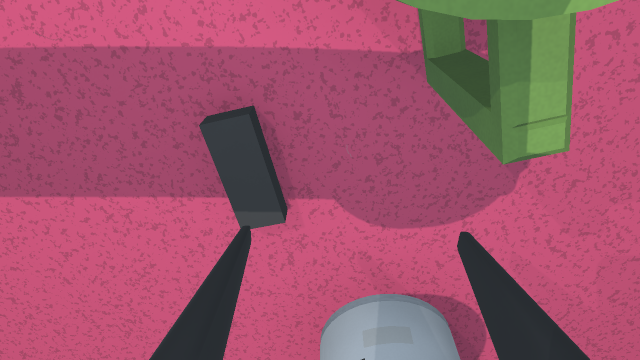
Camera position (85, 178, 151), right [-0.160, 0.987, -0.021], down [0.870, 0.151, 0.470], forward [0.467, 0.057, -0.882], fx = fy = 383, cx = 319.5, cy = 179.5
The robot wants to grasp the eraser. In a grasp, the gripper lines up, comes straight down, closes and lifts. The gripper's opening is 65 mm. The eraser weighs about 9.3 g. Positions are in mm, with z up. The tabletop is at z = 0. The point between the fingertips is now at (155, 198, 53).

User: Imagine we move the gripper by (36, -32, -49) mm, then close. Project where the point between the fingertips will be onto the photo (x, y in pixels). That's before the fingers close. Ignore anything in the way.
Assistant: (265, 226)

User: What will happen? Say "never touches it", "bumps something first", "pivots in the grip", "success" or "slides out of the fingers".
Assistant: slides out of the fingers
